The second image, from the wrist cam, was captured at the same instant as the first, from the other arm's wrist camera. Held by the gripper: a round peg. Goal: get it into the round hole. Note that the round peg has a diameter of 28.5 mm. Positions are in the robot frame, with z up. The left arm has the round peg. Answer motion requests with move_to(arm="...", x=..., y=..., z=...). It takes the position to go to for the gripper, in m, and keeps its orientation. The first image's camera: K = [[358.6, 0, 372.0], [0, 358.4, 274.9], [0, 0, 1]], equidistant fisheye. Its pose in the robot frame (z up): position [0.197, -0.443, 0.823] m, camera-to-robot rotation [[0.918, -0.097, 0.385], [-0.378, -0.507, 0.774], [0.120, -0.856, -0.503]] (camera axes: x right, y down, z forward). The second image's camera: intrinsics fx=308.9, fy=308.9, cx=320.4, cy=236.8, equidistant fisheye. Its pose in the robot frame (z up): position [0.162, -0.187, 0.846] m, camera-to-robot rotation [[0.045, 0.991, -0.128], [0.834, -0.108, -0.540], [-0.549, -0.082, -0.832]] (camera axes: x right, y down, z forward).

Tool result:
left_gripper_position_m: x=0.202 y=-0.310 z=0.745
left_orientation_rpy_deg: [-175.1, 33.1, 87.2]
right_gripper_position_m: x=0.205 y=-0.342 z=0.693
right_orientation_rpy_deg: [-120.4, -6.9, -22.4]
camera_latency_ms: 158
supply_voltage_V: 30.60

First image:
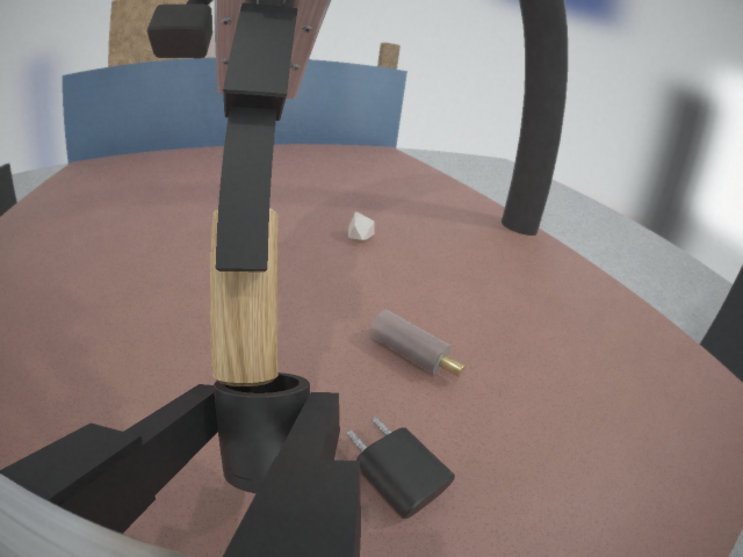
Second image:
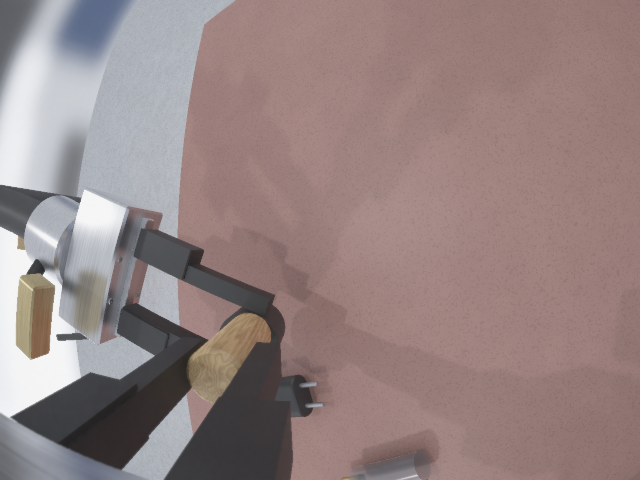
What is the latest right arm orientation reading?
[-120.4, -6.9, -22.4]

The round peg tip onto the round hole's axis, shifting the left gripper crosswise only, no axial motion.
move_to(arm="left", x=0.209, y=-0.313, z=0.746)
